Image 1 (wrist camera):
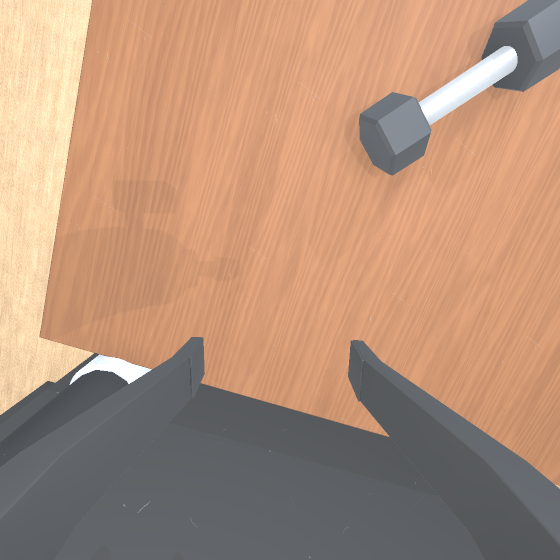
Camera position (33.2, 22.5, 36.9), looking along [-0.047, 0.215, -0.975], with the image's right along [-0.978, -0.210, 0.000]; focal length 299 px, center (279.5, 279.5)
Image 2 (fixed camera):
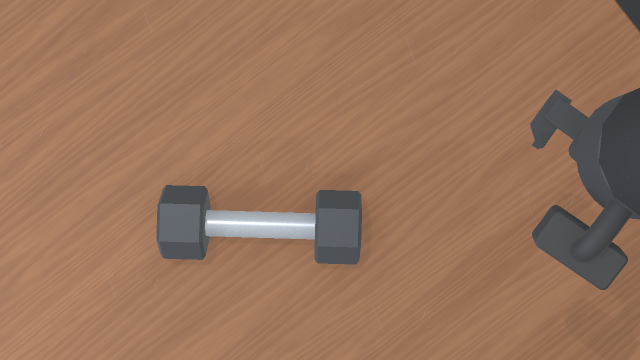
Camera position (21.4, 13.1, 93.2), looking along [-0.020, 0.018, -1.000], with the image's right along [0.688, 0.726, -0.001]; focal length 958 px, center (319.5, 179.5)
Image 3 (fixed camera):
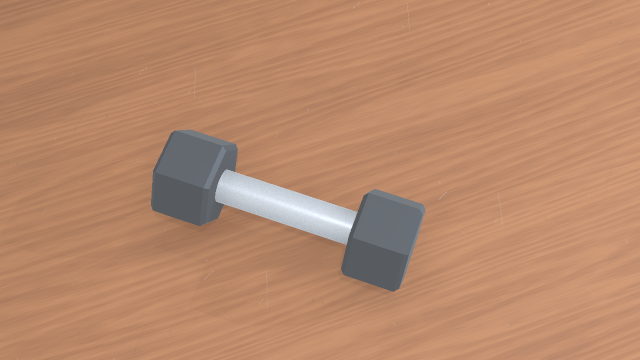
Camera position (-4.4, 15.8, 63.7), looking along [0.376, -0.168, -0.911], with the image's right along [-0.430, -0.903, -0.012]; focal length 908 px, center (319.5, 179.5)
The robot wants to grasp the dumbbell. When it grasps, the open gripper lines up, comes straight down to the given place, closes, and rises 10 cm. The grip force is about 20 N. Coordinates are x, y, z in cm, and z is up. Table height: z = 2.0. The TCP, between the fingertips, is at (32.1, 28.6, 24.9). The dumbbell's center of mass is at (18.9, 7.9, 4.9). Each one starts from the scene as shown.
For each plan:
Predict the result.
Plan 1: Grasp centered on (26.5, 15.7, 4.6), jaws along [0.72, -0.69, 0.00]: The fingers miss it, and close on air.
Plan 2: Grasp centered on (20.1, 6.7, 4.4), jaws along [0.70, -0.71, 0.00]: It's held firmly, and lifts cleanly.
